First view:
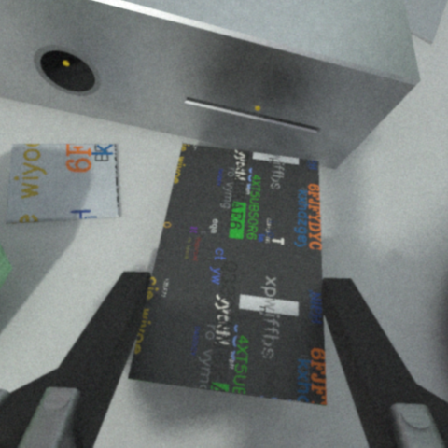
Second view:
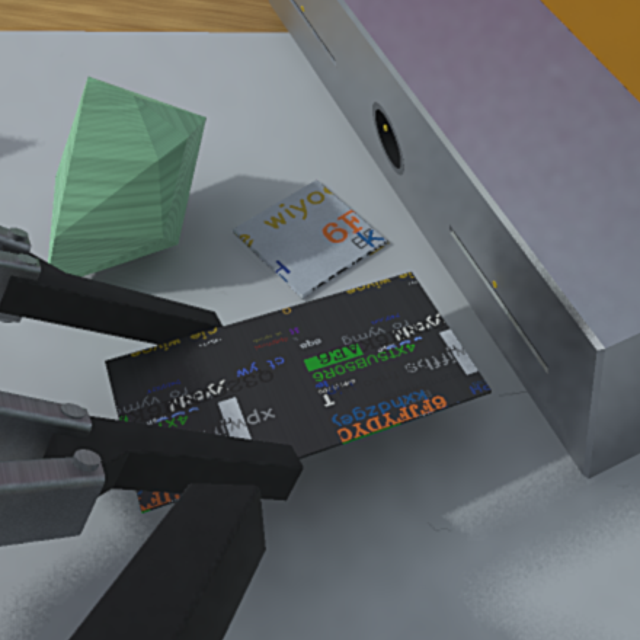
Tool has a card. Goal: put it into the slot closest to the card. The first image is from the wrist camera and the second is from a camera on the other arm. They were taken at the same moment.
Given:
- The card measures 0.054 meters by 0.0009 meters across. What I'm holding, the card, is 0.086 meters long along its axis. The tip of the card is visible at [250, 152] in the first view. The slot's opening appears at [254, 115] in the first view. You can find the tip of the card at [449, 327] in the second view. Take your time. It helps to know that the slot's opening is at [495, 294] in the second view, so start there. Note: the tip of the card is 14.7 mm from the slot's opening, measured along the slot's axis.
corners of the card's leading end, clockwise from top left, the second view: [413, 273], [489, 386], [489, 389], [414, 276]
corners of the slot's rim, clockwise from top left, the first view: [187, 98], [318, 128], [316, 131], [186, 101]

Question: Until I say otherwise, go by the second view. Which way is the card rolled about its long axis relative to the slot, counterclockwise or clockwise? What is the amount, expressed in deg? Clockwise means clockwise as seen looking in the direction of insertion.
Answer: counterclockwise, 10°

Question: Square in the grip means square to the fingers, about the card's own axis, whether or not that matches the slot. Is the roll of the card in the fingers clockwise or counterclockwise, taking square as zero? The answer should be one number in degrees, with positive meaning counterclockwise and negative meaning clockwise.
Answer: -5
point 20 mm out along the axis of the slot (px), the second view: [429, 323]

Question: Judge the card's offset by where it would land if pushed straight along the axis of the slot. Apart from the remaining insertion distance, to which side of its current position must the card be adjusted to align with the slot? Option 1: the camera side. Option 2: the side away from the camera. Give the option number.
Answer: 1
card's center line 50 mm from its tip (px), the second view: [267, 385]

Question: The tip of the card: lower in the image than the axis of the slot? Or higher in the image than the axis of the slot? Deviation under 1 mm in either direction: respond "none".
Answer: lower

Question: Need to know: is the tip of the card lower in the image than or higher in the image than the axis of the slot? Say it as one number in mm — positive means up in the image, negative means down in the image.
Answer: -3.3
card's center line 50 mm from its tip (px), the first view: [238, 269]
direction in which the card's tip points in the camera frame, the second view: [0.90, -0.29, 0.32]
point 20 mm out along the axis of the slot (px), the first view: [251, 156]
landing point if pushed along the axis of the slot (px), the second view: [497, 307]

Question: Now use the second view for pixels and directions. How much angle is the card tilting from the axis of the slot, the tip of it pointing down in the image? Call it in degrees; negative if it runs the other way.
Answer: 5

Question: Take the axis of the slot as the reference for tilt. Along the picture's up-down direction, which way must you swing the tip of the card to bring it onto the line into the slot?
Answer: Upward

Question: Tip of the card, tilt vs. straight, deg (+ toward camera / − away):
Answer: -3°

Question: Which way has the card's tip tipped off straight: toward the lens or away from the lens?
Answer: Away from the lens, by 3°.
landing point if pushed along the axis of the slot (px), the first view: [252, 123]
